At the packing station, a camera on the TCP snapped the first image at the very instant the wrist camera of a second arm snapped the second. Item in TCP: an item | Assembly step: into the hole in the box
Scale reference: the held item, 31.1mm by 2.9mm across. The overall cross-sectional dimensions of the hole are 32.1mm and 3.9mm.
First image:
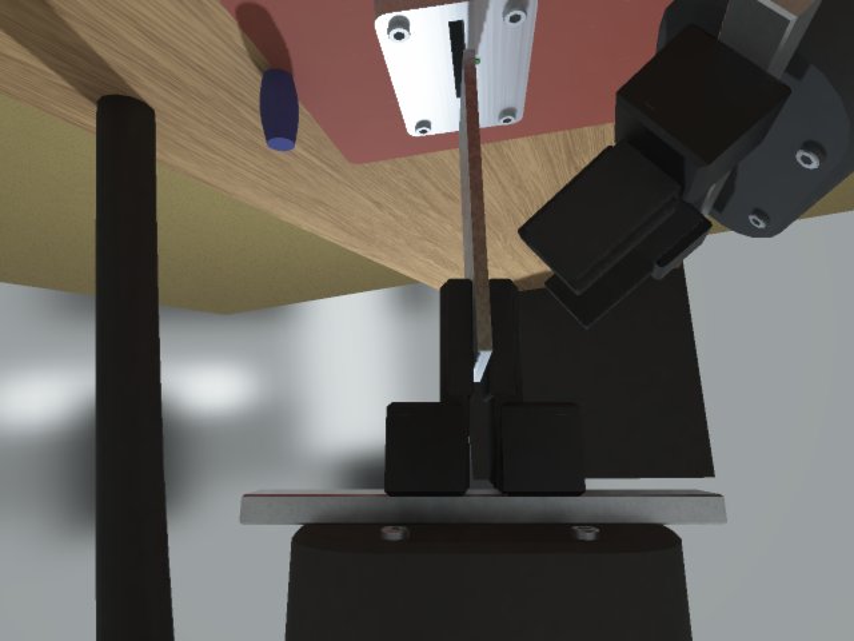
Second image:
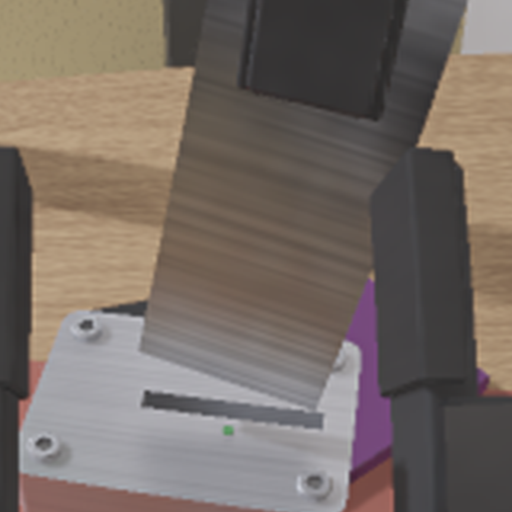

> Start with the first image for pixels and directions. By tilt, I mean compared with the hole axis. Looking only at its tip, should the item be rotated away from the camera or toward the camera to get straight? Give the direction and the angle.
Toward the camera, 11°
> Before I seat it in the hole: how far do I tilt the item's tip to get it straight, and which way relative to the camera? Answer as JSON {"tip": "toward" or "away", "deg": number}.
{"tip": "toward", "deg": 11}
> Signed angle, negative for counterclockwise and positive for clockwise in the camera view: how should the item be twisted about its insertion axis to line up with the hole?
-6°
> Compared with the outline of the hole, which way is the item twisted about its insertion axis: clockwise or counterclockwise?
It's twisted clockwise.
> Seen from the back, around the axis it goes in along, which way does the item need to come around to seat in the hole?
Counterclockwise
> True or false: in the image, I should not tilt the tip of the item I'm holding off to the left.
False
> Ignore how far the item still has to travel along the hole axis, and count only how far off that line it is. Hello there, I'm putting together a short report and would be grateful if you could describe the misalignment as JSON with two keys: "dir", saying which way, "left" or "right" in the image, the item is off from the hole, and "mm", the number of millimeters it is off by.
{"dir": "right", "mm": 1}
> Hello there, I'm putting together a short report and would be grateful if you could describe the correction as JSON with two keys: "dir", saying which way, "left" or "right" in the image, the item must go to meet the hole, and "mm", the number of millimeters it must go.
{"dir": "left", "mm": 1}
